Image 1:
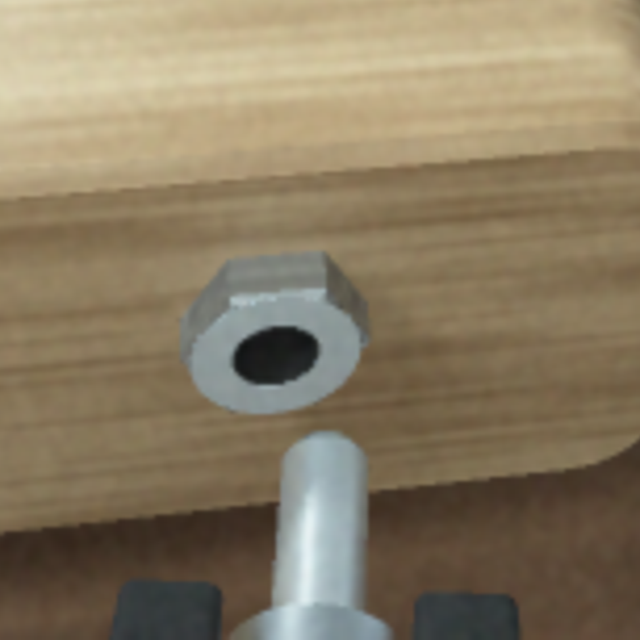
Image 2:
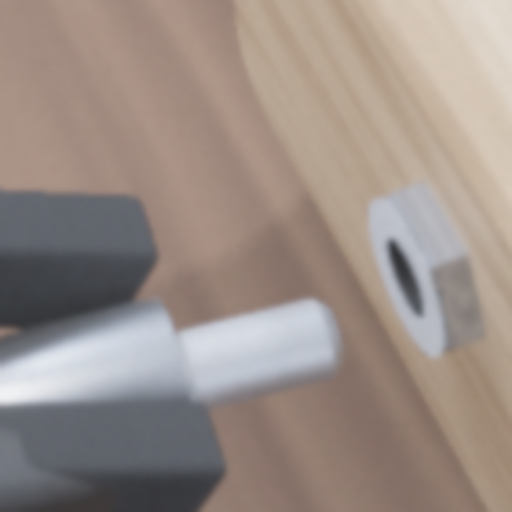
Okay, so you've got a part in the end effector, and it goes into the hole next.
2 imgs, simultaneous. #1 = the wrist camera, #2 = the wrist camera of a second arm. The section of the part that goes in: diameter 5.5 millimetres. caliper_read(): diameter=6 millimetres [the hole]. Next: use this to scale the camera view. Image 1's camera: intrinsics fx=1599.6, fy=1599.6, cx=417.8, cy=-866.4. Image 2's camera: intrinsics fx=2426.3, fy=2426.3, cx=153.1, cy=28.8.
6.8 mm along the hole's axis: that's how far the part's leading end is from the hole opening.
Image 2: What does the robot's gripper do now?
Tilt the part's tail end 7 degrees down in the image and 3 degrees towards the camera, pivoting on its tip. Move the part 1.9 mm up in the image and 2.5 mm away from the camera. Then slide it straight in.
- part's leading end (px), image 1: [326, 450]
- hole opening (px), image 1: [276, 355]
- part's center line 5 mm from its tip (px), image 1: [321, 541]
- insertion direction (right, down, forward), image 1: [-0.13, -0.35, 0.93]
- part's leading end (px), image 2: [334, 335]
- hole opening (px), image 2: [406, 277]
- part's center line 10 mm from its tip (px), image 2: [190, 372]
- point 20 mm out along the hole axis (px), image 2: [137, 381]
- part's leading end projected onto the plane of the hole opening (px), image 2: [425, 300]
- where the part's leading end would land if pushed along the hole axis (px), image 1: [319, 339]
